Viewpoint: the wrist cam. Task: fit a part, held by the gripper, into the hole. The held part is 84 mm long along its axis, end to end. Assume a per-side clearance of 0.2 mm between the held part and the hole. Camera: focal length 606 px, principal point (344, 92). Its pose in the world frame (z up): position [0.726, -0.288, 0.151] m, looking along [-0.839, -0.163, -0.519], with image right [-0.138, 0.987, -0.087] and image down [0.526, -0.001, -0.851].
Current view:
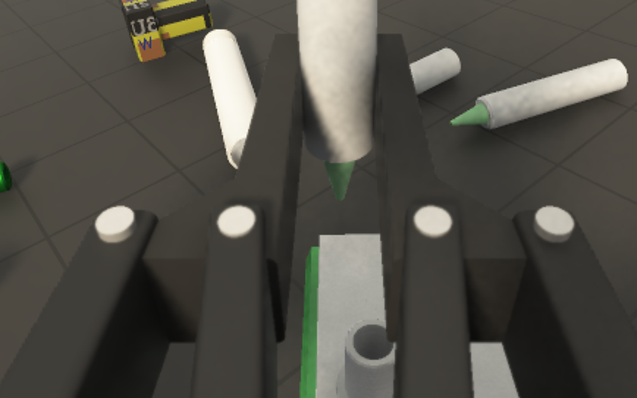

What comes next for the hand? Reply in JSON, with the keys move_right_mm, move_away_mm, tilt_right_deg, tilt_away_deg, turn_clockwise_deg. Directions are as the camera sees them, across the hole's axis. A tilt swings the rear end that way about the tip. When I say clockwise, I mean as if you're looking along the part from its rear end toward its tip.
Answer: {"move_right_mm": 8.0, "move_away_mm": -14.0, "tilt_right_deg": 0, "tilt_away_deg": 2, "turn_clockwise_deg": 0}

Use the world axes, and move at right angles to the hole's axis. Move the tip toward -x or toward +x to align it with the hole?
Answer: +x

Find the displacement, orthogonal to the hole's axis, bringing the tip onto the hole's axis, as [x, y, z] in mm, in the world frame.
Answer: [13.1, 9.5, -0.7]

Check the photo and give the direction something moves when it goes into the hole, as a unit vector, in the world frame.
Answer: [0.01, -0.09, -1.00]

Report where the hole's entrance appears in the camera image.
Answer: (373, 341)

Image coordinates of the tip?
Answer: (339, 197)

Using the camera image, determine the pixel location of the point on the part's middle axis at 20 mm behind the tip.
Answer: (338, 124)

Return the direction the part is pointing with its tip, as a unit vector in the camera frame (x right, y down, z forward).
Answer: [0.01, 0.83, 0.55]

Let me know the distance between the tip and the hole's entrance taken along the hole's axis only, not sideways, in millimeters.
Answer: 30.1

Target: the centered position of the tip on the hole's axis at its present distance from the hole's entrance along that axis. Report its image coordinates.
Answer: (377, 245)
